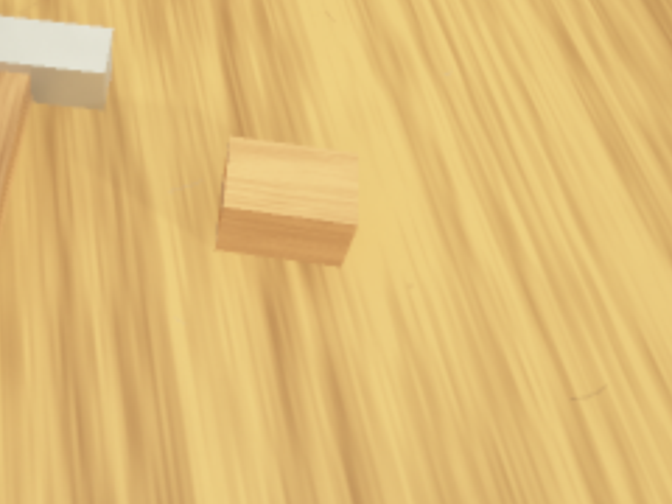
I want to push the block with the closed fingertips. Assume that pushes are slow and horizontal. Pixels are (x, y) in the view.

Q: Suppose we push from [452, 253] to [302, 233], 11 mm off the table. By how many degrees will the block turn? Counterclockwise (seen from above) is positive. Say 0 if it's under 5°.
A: -33
